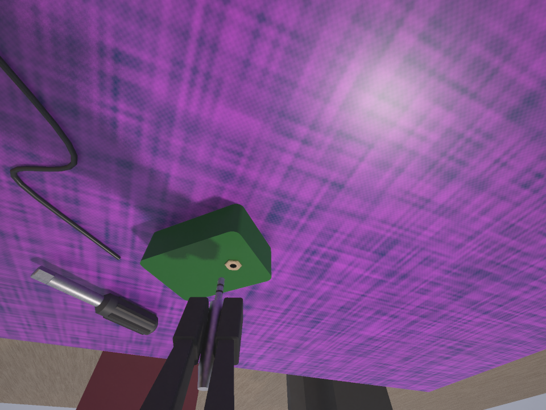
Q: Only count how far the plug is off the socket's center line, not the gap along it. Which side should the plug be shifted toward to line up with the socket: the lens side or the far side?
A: the far side

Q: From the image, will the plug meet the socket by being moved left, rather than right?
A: No

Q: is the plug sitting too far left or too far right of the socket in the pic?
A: too far left

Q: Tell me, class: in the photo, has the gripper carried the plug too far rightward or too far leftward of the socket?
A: It has carried it too far leftward.
